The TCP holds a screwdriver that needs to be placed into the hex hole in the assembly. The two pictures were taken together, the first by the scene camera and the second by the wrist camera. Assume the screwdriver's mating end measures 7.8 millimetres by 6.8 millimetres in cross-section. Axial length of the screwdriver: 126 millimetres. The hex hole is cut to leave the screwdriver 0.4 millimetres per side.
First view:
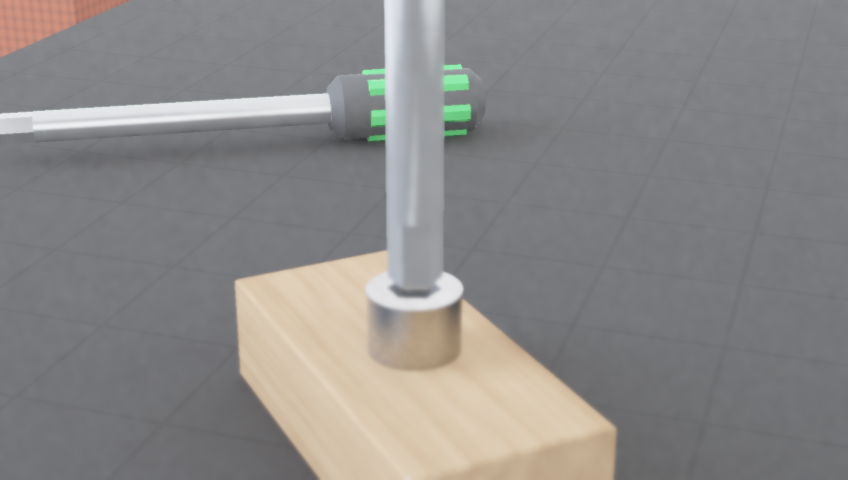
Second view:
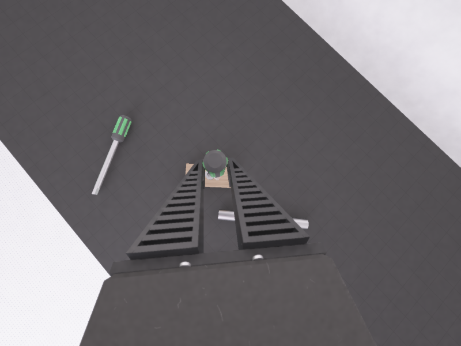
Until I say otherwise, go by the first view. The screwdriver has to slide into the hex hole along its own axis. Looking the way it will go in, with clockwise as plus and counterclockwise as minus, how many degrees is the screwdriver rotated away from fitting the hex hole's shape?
-7°
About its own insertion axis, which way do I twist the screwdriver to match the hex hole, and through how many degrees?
Clockwise, through 7 degrees.
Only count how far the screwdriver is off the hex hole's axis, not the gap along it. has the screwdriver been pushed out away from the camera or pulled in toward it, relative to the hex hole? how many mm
pulled in toward the camera, 12.1 mm
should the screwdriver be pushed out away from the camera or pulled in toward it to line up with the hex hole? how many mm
pushed out away from the camera, 12.1 mm
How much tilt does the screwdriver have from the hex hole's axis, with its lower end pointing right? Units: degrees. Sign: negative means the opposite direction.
0
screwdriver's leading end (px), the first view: (415, 280)
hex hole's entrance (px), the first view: (414, 288)
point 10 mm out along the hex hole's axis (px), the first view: (414, 227)
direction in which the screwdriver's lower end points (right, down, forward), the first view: [0.00, 0.92, 0.40]
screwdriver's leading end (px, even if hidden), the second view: (217, 177)
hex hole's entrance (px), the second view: (210, 174)
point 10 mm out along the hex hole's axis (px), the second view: (209, 173)
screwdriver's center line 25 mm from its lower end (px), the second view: (217, 175)
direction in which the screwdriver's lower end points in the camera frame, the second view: [-0.04, 0.15, 0.99]
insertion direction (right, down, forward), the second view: [-0.04, 0.15, 0.99]
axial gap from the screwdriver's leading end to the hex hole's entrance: 7.0 mm
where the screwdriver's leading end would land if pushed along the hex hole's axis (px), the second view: (217, 178)
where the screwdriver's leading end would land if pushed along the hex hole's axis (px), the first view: (415, 324)
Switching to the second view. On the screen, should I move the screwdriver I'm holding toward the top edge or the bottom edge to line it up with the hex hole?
top
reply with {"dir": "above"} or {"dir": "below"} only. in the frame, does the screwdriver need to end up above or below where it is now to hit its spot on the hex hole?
{"dir": "above"}
